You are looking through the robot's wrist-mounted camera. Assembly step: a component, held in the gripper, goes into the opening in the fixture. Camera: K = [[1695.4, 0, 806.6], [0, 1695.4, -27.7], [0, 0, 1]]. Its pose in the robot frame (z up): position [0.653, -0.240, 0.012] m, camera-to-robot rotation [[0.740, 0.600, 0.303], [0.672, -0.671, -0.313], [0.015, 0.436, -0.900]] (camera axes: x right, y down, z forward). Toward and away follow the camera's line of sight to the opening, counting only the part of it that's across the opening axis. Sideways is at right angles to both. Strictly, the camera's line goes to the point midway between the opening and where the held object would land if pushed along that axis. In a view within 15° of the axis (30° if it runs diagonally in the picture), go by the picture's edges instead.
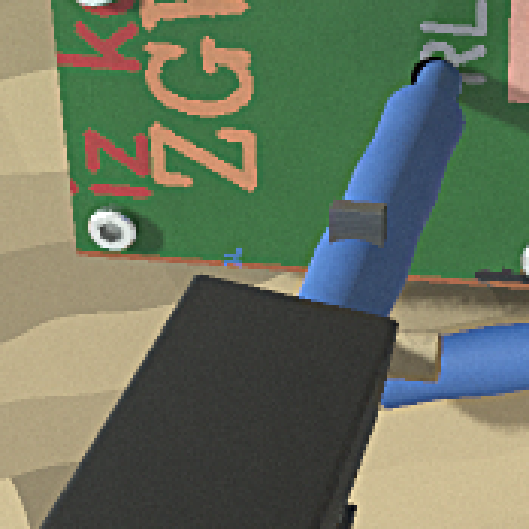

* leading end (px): x=441, y=79
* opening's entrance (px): x=436, y=79
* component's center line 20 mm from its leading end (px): x=407, y=159
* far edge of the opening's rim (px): x=429, y=99
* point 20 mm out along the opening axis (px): x=405, y=164
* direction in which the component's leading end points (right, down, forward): [0.00, -0.40, 0.92]
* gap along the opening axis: 1.3 mm
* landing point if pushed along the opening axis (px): x=443, y=74
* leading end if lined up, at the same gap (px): x=434, y=84

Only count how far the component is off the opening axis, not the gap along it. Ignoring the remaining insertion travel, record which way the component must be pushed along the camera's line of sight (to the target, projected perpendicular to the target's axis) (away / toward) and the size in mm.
Away, 1.1 mm

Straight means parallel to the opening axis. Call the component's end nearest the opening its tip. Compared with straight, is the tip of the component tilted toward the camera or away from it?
The tip is tilted 2° away from the camera.

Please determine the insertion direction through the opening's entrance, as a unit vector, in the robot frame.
[0.00, 0.00, -1.00]

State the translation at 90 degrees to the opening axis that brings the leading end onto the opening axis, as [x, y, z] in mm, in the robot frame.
[-0.2, -1.2, 0.0]

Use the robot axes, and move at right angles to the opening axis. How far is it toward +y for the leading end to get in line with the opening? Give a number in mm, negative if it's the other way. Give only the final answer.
-1.2

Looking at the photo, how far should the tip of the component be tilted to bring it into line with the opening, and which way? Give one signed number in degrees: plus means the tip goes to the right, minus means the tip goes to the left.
-2°

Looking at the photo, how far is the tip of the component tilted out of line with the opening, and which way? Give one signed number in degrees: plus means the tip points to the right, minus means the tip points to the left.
2°

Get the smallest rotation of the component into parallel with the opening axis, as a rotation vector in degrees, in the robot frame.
[1, 2, 0]
